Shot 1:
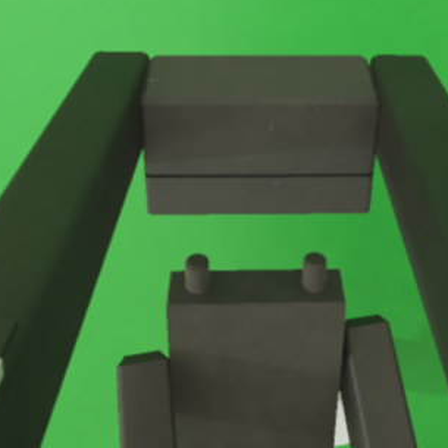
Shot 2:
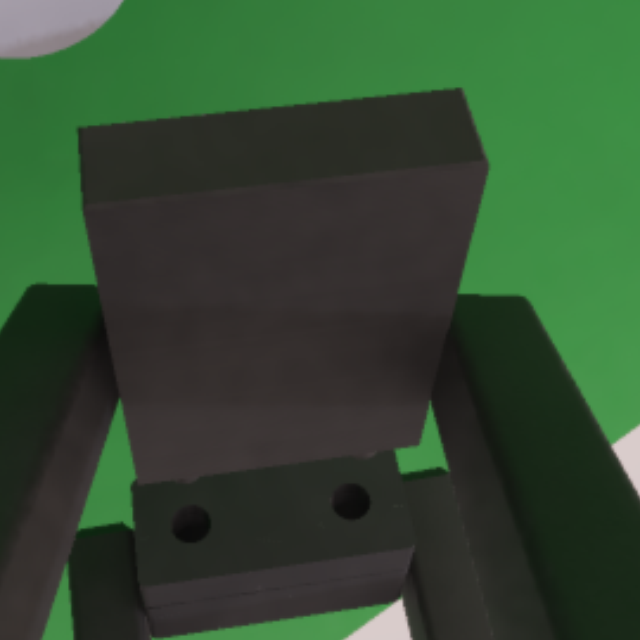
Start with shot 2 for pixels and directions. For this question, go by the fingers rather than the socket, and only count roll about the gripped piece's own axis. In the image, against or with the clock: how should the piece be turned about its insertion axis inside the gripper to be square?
with the clock
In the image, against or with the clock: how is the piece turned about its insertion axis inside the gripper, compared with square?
against the clock
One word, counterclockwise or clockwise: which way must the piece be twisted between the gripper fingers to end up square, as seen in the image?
clockwise
